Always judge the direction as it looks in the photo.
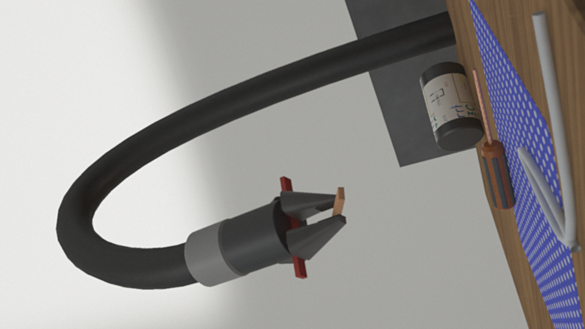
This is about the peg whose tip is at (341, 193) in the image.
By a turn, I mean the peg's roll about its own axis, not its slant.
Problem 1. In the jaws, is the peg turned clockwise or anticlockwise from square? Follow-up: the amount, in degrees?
clockwise, 6 degrees
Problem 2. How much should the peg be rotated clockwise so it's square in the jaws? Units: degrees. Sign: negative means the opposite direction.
-6
